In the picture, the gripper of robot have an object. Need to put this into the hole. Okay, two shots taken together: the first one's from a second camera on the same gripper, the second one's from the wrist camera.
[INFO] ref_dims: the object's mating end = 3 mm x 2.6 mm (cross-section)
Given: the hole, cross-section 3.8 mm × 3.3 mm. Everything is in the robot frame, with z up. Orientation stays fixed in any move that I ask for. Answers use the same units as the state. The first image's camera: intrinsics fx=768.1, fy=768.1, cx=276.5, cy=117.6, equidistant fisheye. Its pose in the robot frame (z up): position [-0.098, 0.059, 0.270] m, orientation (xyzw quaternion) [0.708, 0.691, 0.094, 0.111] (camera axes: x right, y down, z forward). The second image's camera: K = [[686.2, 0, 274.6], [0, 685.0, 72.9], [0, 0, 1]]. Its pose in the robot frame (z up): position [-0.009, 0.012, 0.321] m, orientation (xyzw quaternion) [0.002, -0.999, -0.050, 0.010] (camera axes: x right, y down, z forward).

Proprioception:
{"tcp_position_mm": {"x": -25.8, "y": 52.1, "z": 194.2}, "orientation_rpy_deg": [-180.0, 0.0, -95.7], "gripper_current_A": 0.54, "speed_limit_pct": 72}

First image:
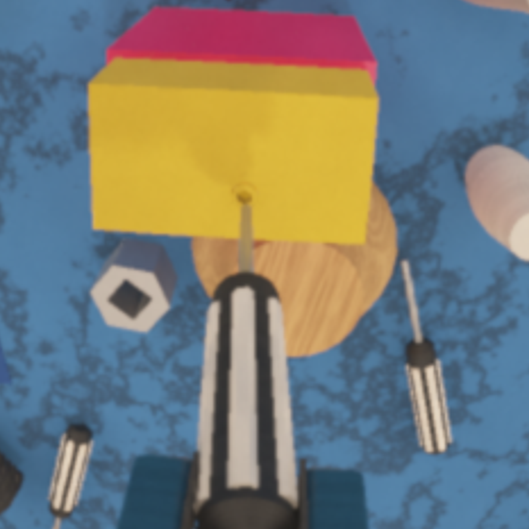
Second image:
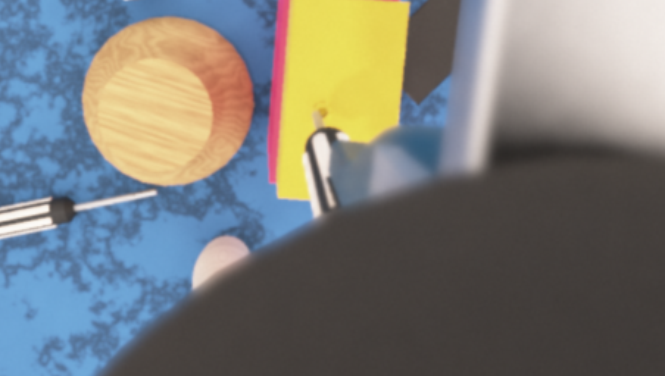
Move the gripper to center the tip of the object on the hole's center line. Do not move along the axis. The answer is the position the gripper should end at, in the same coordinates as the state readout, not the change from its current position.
{"x": -28.0, "y": 51.7, "z": 194.2}
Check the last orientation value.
[-180.0, 0.0, -95.7]
